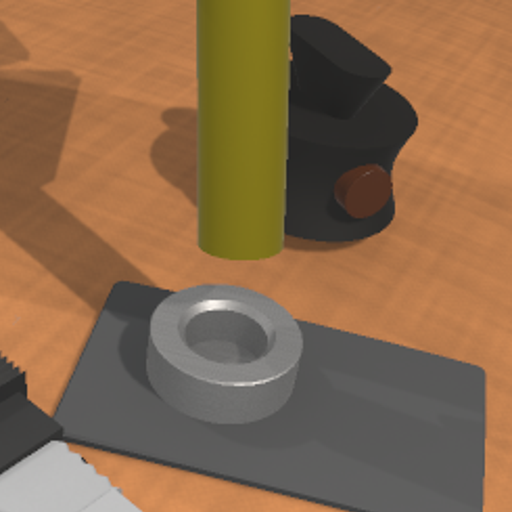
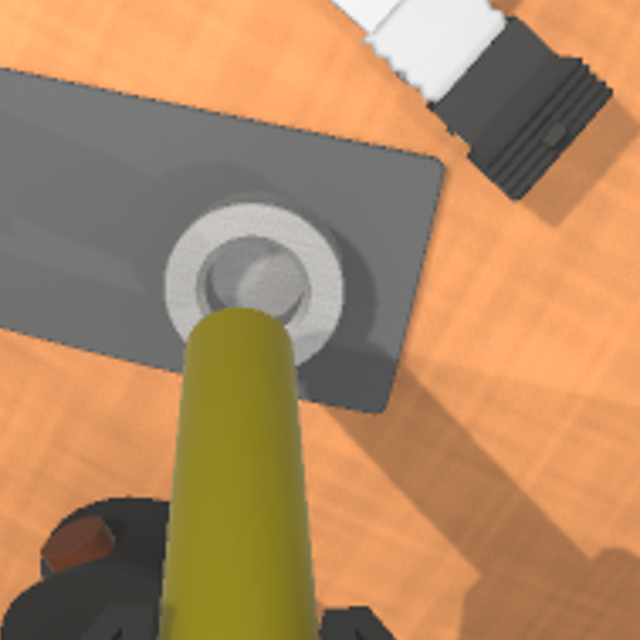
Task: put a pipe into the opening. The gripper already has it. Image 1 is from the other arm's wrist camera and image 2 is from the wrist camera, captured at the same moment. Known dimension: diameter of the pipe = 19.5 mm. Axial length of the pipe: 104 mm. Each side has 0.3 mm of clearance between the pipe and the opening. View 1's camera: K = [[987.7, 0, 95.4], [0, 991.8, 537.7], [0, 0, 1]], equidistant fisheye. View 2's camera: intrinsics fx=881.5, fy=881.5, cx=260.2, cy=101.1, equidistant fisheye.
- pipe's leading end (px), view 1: [240, 244]
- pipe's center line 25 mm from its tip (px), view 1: [242, 139]
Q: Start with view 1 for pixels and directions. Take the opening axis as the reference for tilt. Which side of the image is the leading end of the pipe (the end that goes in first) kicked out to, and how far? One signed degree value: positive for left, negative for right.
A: -7°
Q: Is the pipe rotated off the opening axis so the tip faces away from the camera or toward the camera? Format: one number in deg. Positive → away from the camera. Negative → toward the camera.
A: -13
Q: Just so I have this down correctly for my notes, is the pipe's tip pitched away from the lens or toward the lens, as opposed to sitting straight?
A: Toward
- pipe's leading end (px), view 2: [239, 352]
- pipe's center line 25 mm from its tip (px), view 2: [239, 441]
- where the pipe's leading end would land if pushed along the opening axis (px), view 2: [250, 314]
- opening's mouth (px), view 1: [227, 330]
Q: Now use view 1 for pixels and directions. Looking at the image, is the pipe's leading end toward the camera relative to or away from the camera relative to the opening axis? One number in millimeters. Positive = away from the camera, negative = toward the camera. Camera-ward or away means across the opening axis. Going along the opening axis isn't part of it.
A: 4.8
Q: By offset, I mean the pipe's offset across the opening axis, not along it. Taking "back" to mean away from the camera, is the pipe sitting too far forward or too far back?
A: too far back
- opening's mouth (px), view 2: [252, 292]
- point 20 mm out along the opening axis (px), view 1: [237, 264]
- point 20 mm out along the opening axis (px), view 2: [243, 323]
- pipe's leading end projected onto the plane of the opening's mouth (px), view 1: [228, 318]
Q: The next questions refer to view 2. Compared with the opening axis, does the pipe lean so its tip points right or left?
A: left
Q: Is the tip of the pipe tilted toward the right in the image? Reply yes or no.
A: no
